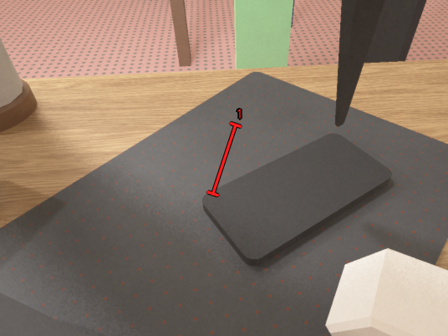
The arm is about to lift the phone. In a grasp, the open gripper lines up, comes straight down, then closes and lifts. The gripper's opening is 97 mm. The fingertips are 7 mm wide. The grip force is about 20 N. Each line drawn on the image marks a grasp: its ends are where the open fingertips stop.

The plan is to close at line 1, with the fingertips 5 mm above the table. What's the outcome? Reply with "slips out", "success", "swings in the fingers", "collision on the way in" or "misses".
collision on the way in
